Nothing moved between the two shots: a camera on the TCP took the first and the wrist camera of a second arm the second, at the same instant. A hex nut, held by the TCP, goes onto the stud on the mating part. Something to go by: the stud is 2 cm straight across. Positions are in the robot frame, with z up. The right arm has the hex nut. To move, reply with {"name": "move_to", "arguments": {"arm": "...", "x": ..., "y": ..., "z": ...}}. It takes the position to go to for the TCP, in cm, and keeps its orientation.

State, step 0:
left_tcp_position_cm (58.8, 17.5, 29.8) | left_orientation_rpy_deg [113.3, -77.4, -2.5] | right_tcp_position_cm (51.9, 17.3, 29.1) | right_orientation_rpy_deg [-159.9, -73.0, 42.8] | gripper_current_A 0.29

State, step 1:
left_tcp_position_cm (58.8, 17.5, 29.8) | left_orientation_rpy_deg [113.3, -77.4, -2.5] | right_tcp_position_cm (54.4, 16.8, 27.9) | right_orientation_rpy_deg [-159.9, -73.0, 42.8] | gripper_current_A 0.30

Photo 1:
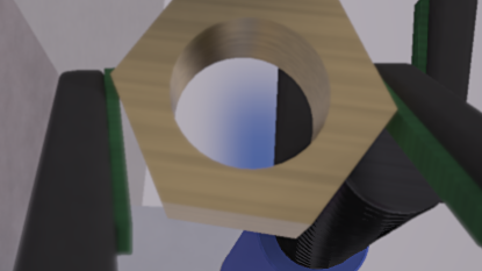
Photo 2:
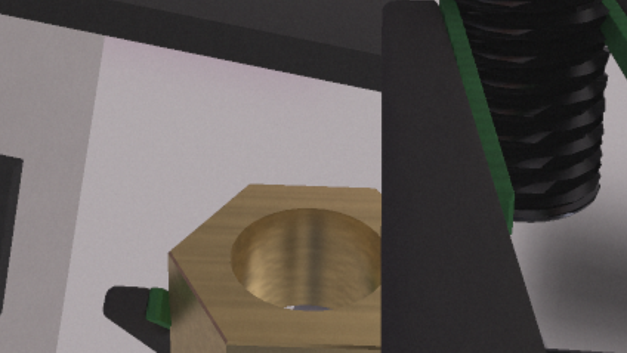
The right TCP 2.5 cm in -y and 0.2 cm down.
{"name": "move_to", "arguments": {"arm": "right", "x": 54.4, "y": 14.3, "z": 27.7}}

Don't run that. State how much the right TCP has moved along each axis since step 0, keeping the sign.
(2.5, -0.5, -1.2)

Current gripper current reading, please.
0.30 A
